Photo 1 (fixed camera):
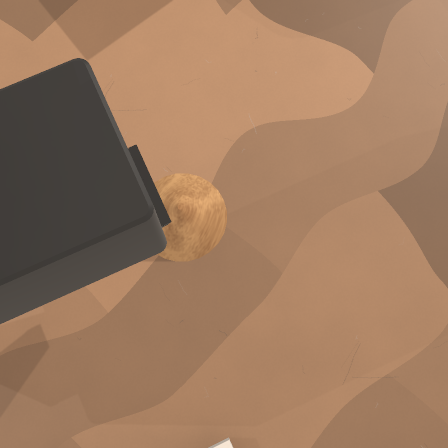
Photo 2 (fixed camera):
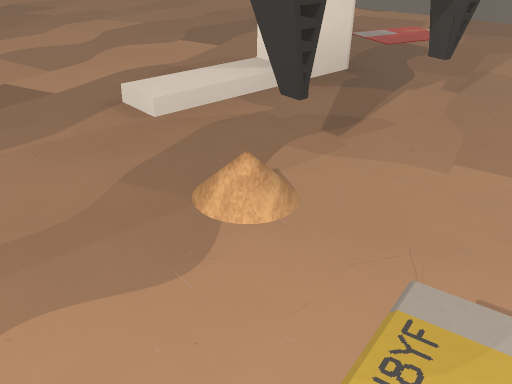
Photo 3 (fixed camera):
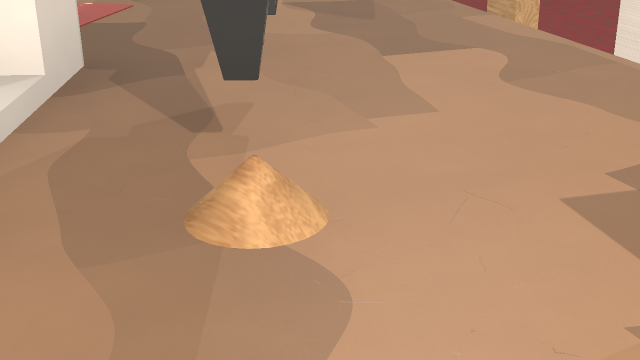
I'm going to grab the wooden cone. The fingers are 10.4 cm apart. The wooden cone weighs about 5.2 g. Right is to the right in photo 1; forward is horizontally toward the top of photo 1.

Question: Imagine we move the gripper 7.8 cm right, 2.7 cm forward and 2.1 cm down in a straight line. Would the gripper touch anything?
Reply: No
